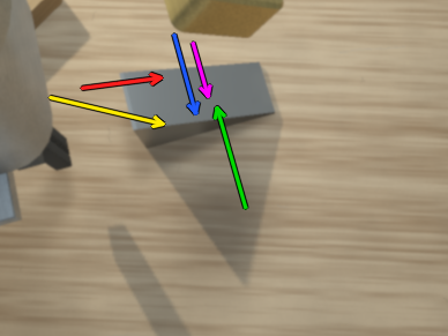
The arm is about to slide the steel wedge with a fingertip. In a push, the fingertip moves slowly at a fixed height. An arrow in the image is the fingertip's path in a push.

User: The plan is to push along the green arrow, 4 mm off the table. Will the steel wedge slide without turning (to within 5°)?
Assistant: No
